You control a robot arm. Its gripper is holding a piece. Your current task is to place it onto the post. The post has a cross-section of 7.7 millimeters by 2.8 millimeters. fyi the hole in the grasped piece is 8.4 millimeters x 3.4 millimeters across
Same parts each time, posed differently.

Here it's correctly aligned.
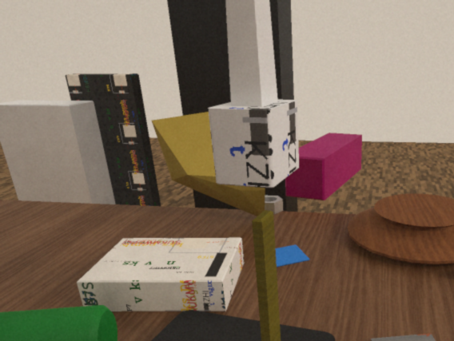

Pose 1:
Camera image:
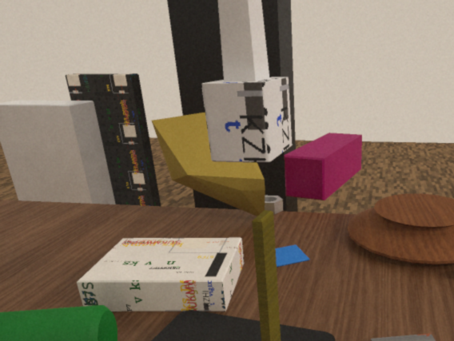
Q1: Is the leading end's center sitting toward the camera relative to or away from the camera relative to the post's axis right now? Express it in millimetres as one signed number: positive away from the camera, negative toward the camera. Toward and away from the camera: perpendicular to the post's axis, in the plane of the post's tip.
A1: 2.4

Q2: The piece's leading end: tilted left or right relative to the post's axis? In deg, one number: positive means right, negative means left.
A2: 1

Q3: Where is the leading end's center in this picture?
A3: [254, 153]

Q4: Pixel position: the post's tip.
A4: [262, 214]

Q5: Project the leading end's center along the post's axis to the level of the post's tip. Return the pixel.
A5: [258, 211]

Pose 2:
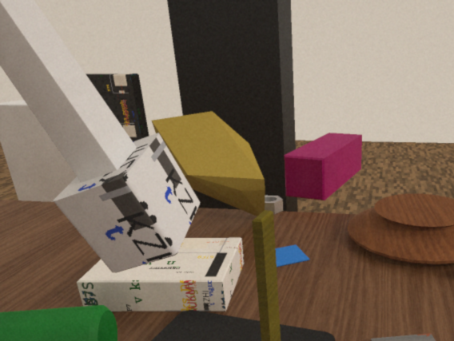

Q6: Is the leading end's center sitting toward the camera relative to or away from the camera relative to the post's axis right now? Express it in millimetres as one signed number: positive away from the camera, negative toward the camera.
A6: -17.8

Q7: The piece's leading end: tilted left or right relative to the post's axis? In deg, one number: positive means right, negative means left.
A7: 21

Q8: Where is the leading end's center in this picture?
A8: [159, 235]

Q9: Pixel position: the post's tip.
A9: [262, 214]

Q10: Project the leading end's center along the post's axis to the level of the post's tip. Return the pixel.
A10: [162, 253]

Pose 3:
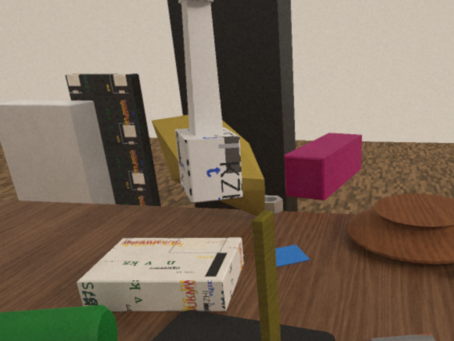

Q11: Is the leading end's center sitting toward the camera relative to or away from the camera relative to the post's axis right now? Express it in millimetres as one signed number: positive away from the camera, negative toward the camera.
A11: 22.5

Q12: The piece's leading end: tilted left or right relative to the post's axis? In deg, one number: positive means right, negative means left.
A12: -2

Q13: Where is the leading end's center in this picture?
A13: [210, 191]

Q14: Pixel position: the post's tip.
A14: [262, 214]

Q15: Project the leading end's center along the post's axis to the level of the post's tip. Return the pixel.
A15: [210, 192]

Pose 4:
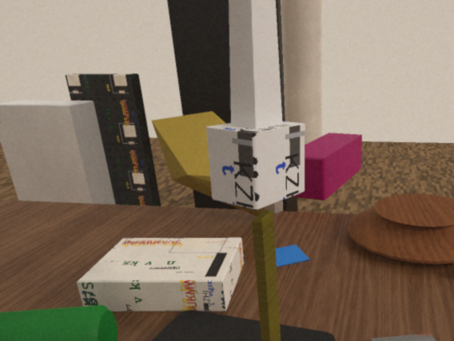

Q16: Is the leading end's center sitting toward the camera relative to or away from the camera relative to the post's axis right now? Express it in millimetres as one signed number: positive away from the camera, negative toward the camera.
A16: -1.6

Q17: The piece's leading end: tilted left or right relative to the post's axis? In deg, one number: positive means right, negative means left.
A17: -2

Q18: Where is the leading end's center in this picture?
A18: [259, 195]

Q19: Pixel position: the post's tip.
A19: [262, 214]

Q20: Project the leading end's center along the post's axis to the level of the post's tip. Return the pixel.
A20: [261, 216]

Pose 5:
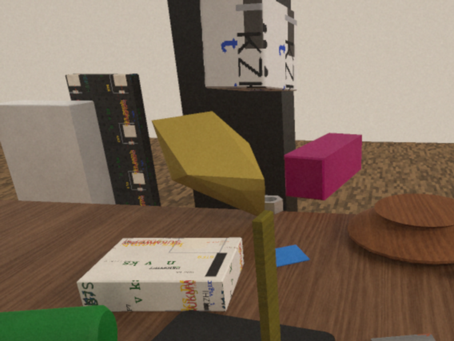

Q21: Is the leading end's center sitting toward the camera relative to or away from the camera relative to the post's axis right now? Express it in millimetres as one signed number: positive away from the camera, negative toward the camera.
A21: 0.1

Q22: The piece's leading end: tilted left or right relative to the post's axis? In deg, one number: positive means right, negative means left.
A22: -2

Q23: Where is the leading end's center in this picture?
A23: [254, 89]

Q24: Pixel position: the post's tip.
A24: [262, 214]

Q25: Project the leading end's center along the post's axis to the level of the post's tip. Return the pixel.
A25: [262, 214]

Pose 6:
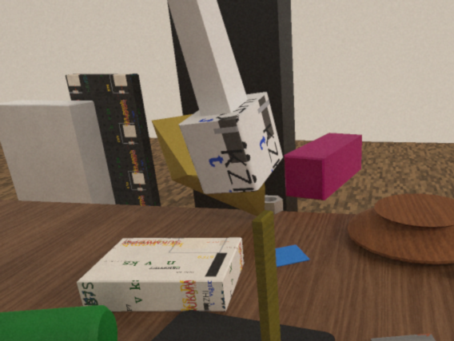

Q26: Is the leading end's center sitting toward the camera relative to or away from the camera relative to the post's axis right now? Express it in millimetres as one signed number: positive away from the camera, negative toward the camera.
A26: 1.9

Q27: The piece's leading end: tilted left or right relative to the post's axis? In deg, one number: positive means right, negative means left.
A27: 11

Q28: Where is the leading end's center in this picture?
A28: [245, 174]

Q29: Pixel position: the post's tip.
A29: [262, 214]

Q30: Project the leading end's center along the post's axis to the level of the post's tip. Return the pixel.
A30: [248, 212]

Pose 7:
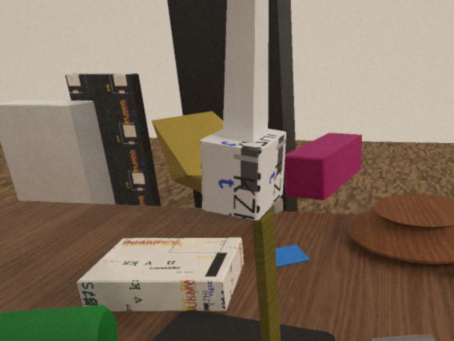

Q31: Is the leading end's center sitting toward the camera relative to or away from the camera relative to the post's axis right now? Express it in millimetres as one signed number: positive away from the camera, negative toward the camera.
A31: 1.7

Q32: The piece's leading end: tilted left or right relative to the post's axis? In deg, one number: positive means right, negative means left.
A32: -5

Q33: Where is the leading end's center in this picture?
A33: [244, 201]

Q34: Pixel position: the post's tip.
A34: [262, 214]

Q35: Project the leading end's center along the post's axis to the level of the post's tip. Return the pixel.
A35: [245, 213]
